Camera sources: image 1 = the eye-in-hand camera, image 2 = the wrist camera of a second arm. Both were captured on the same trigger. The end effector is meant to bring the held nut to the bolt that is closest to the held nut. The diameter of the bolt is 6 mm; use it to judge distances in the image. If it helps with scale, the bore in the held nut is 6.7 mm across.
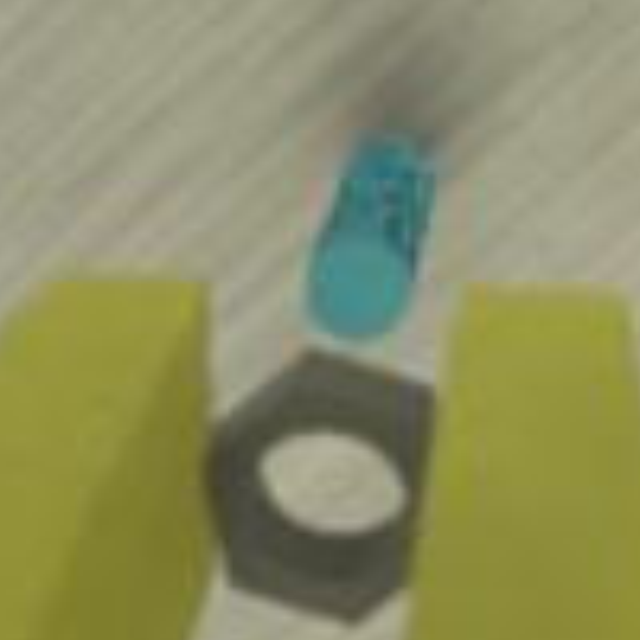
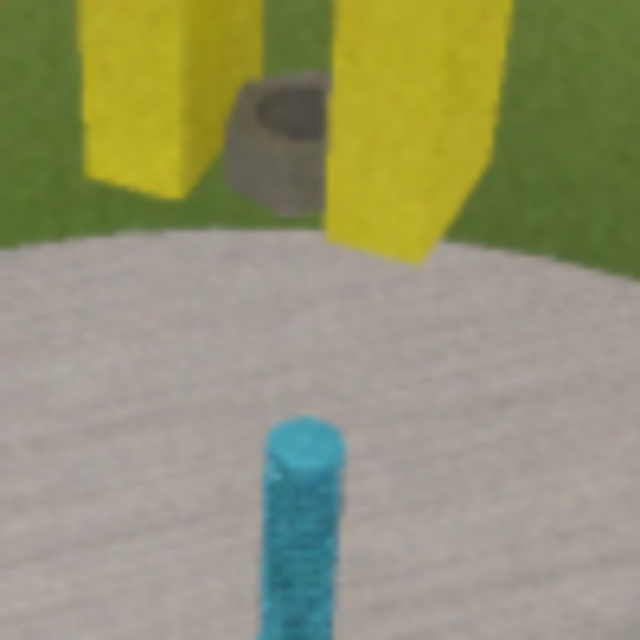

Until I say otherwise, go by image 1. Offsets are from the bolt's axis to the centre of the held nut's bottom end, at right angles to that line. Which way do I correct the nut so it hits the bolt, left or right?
left
